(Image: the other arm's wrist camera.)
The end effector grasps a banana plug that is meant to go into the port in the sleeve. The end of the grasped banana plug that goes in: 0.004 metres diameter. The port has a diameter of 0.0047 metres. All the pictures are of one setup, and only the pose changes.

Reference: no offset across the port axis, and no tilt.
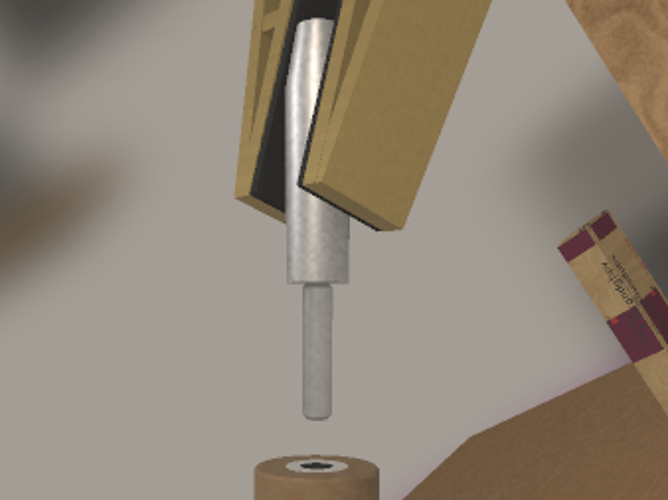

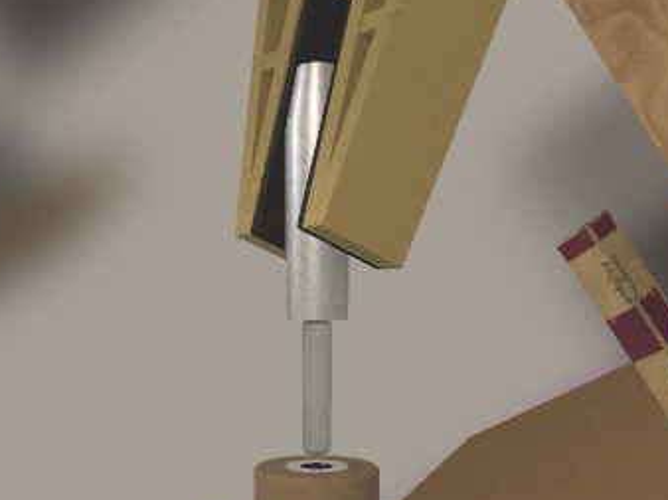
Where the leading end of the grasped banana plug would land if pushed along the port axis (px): (316, 466)

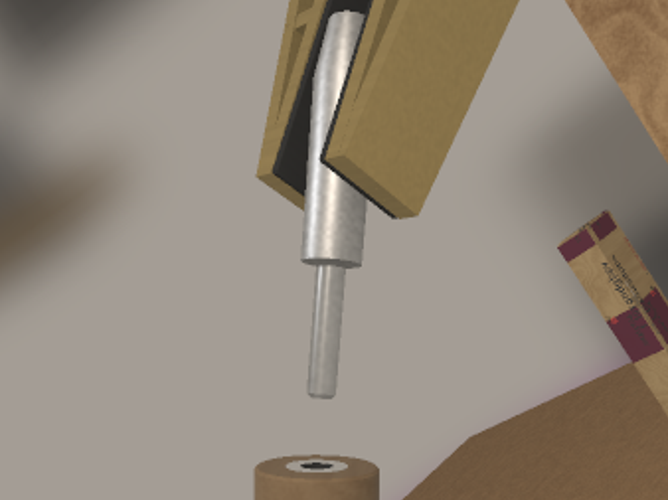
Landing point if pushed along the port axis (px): (320, 464)

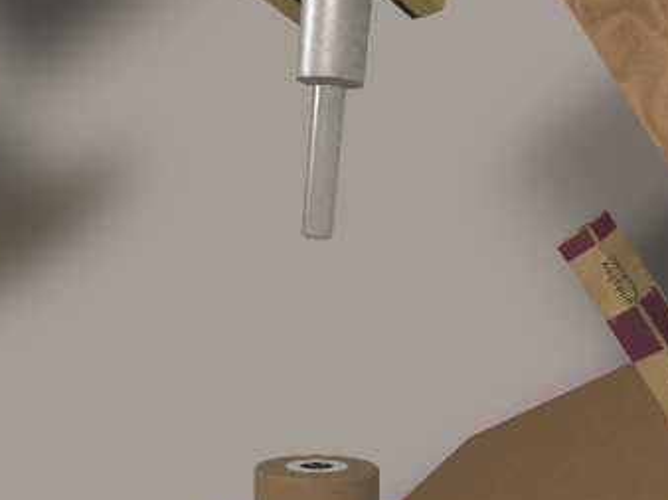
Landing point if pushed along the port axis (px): (315, 467)

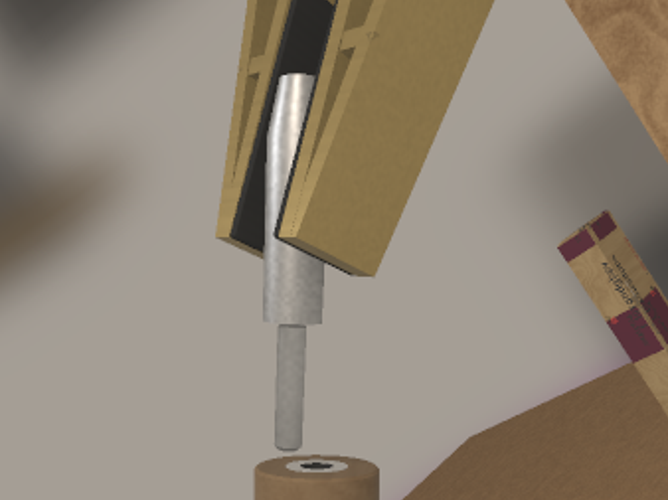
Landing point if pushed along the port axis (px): (287, 459)

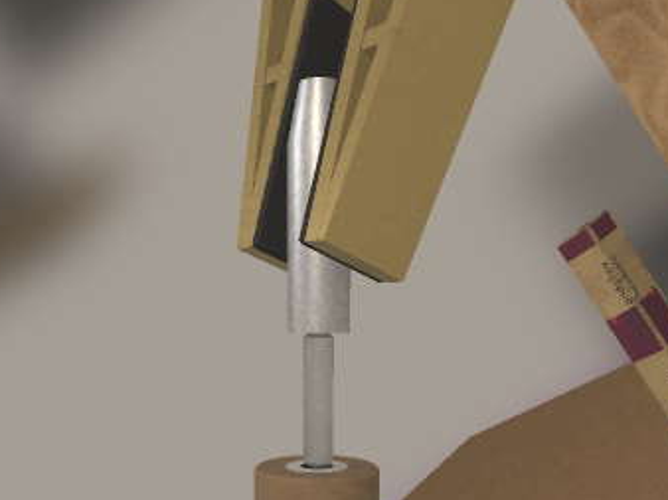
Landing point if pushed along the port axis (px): (318, 466)

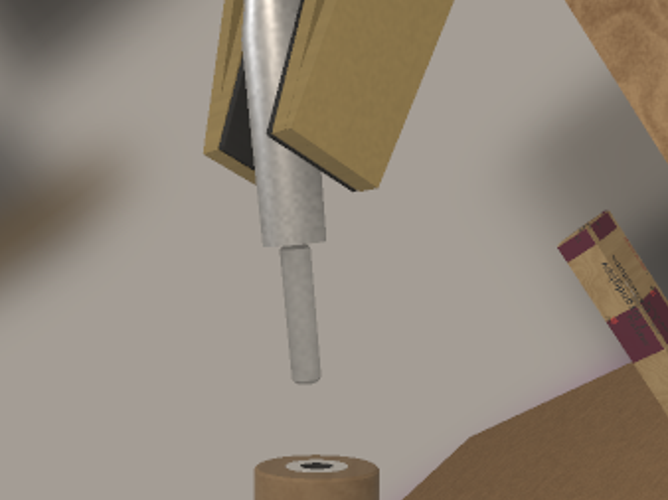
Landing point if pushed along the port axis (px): (306, 465)

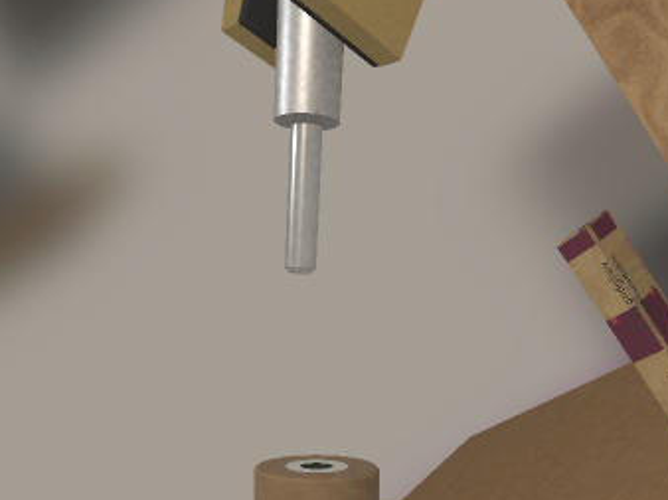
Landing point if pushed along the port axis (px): (300, 468)
